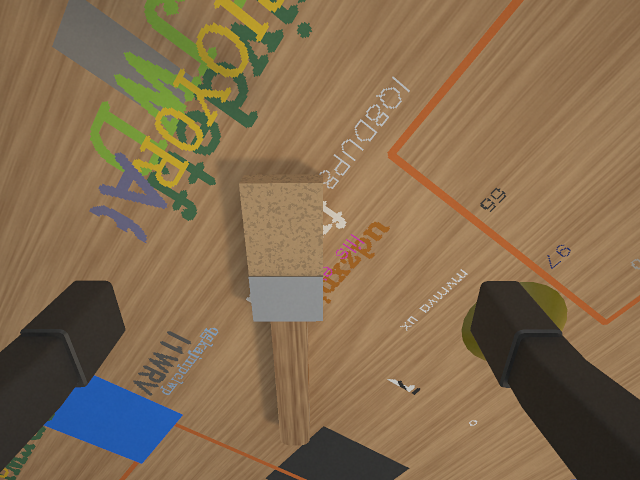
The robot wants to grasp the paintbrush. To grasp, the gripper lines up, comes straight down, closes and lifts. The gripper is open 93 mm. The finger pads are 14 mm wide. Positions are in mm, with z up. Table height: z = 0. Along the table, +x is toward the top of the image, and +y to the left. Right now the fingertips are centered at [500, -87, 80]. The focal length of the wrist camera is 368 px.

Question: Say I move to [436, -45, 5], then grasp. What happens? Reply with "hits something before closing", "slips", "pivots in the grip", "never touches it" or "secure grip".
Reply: hits something before closing

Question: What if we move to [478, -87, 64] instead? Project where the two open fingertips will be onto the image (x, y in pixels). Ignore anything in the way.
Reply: [160, 331] and [443, 331]

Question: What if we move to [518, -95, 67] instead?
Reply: [154, 226] and [496, 227]

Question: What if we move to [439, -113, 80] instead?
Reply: [241, 453] and [516, 453]

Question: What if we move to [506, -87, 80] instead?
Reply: [114, 288] and [478, 289]

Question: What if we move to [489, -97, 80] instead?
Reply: [163, 341] and [499, 341]

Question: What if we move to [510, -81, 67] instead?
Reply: [111, 250] and [443, 251]
